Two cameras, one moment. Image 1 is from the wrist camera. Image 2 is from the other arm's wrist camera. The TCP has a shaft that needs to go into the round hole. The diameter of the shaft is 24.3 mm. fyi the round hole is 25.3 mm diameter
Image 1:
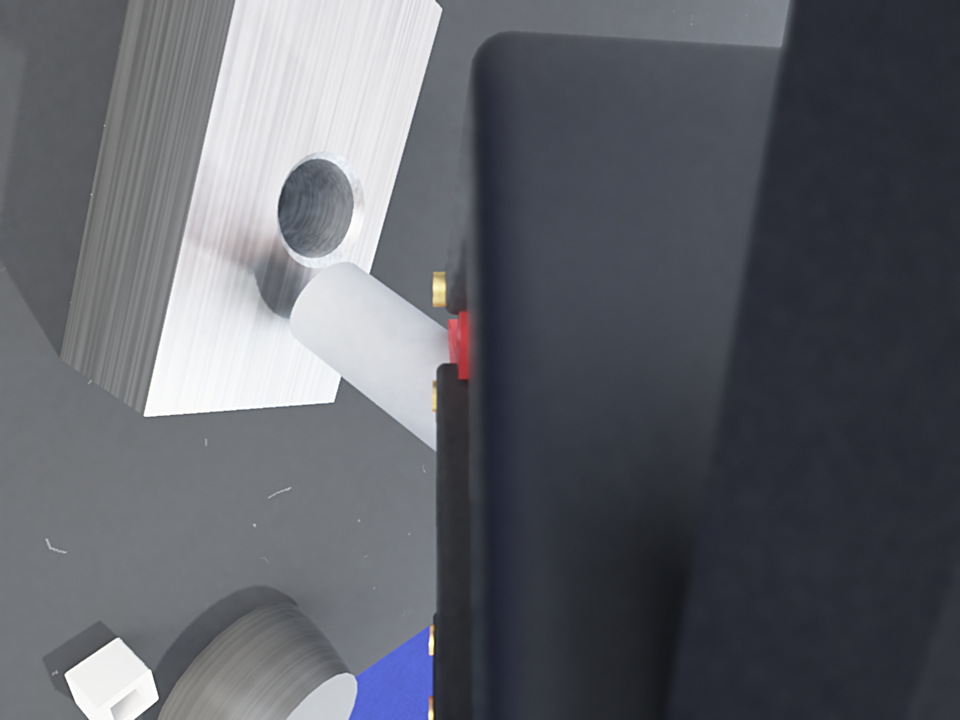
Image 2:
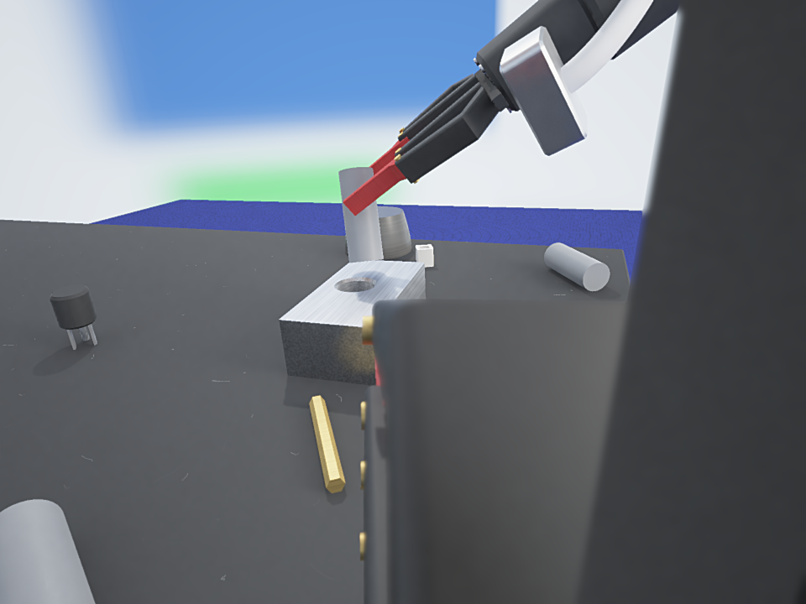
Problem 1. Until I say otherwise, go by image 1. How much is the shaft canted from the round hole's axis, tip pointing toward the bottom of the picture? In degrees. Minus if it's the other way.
-15

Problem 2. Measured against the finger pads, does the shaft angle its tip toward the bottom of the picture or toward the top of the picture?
up

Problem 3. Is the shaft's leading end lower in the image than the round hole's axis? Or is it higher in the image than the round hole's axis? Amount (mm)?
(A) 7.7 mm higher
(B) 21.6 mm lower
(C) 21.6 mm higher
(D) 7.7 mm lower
B

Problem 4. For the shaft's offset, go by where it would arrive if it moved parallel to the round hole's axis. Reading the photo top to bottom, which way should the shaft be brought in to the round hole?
Toward the top

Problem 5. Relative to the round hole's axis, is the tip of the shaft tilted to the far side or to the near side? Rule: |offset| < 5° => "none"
near side

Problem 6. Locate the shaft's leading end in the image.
[327, 303]

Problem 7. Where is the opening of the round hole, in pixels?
[324, 211]

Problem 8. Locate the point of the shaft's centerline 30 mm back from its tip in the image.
[417, 371]

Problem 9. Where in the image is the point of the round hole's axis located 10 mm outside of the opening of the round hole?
[352, 220]

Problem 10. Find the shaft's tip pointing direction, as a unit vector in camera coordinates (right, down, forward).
[-0.78, -0.57, 0.25]

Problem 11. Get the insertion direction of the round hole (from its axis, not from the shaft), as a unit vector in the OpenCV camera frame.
[-0.83, -0.34, 0.44]

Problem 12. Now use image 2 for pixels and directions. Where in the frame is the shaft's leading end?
[366, 261]

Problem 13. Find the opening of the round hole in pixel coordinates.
[355, 284]

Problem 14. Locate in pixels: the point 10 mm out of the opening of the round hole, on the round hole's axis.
[354, 270]

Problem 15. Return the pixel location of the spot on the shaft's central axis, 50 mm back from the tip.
[357, 190]

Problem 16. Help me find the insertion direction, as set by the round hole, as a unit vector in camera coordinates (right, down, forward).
[0.05, 0.92, 0.38]

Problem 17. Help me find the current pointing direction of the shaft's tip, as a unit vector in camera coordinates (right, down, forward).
[0.11, 0.99, 0.09]

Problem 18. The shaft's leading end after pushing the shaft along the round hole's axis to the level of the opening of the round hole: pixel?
[367, 274]

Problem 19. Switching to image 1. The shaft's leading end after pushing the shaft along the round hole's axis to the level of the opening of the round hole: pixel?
[301, 292]

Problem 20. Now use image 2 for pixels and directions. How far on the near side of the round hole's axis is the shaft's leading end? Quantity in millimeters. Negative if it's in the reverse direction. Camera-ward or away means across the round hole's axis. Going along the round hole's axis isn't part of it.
-19.8
